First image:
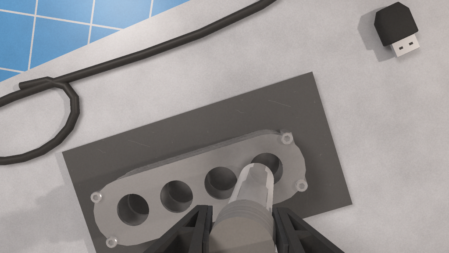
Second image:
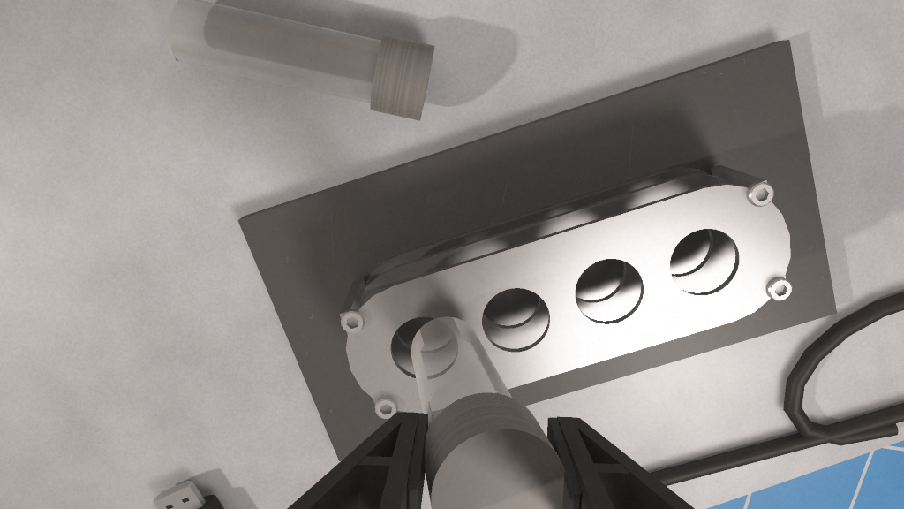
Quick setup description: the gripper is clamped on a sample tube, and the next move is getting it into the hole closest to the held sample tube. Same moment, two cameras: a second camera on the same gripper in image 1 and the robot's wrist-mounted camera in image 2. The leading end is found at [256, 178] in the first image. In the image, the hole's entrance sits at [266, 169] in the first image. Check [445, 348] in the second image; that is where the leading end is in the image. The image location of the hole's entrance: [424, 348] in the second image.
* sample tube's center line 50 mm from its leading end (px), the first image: [246, 223]
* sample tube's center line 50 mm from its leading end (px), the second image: [479, 440]
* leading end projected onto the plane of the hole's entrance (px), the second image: [444, 336]
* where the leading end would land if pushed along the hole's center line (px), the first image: [255, 175]
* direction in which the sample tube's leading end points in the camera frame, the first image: [0.17, -0.15, 0.97]
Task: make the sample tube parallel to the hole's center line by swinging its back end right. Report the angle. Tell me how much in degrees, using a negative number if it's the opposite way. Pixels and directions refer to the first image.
7
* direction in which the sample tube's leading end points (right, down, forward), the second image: [-0.13, -0.17, 0.98]
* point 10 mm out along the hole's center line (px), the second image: [423, 365]
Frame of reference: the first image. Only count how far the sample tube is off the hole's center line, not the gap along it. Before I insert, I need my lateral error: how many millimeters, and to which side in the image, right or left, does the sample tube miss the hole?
5 mm, left
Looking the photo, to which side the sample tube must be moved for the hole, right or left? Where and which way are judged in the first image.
Right
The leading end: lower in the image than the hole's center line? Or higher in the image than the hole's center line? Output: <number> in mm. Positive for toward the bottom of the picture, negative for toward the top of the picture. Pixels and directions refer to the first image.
3
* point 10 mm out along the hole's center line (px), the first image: [267, 173]
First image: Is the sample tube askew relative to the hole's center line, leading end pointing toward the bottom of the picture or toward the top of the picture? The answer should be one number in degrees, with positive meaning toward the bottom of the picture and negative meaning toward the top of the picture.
-5
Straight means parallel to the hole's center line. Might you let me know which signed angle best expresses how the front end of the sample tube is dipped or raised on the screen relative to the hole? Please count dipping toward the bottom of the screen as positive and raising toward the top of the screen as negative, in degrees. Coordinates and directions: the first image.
-5°
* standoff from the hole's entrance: 8 mm
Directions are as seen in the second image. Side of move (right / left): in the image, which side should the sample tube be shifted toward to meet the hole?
Left
